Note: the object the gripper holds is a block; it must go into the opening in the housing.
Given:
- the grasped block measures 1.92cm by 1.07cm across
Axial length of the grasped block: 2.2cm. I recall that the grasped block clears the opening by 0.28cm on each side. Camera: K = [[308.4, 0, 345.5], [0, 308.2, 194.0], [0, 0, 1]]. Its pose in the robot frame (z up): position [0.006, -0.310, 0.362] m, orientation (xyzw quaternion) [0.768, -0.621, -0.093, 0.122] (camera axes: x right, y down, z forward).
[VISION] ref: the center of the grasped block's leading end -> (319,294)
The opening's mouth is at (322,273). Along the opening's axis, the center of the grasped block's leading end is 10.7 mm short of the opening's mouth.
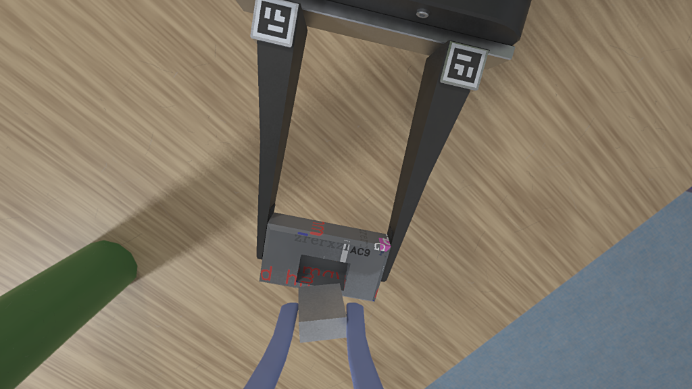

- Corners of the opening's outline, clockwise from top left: (301,254), (350,263), (343,290), (295,282)
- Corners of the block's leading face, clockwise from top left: (298,287), (339,283), (339,301), (299,305)
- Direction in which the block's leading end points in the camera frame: [-0.15, -0.35, 0.92]
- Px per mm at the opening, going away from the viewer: 1.7
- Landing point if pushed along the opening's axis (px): (321,281)
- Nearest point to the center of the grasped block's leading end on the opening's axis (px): (321,285)
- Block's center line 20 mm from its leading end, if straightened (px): (315,325)

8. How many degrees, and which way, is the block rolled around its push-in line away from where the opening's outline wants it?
12° counterclockwise.

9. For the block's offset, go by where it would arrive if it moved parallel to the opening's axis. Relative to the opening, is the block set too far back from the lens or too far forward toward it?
Too far back from the lens, 5 mm.

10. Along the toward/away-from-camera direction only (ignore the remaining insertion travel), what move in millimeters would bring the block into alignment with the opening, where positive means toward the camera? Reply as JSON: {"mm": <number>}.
{"mm": 5}

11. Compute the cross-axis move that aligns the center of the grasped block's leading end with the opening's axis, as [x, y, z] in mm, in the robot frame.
[4.8, 0.0, 0.1]

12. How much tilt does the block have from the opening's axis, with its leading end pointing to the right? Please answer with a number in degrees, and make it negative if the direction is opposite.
-8

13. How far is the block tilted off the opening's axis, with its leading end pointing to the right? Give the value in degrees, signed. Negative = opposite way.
-8

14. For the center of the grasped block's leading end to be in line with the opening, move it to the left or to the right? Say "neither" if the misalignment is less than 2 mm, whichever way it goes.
neither
